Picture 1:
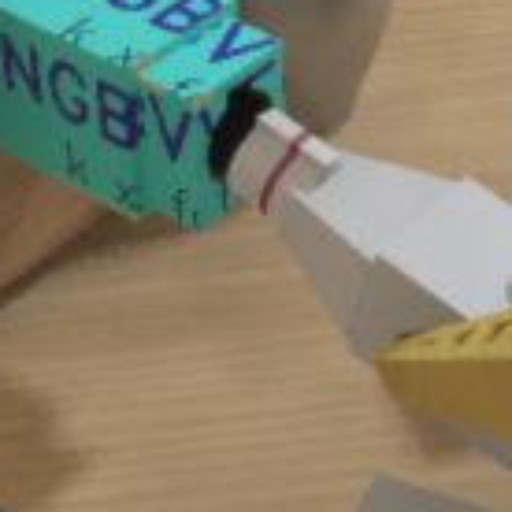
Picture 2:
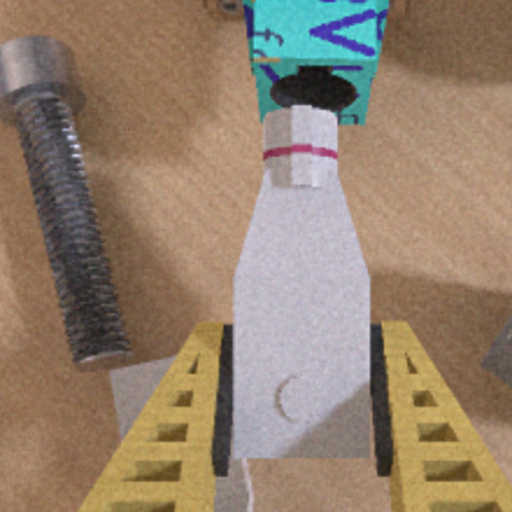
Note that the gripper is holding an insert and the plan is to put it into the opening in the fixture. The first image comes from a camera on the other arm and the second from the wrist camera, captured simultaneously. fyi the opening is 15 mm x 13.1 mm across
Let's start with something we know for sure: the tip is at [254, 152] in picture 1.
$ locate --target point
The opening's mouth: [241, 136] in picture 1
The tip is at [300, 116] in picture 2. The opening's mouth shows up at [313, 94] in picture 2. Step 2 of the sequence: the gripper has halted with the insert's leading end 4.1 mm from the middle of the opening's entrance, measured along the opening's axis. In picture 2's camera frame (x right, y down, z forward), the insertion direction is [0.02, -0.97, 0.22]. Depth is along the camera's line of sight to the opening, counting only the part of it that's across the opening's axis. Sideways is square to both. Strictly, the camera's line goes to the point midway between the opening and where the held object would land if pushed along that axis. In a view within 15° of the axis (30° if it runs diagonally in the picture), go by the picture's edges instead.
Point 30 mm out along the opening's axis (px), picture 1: [415, 222]
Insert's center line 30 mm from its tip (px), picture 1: [428, 277]
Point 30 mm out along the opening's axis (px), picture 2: [309, 273]
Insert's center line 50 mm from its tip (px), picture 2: [300, 428]
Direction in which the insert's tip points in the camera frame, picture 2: [0.00, -1.00, -0.01]
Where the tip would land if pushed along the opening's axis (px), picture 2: [301, 92]
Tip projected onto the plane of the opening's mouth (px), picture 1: [231, 141]
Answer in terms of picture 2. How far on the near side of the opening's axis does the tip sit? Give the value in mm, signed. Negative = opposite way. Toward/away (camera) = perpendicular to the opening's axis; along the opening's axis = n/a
+0.4
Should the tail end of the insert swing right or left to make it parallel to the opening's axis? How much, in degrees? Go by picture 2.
Left, 1.3°
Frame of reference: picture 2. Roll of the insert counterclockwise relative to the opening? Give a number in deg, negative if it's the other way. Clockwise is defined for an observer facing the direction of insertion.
-2.0
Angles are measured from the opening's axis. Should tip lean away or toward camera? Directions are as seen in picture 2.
away
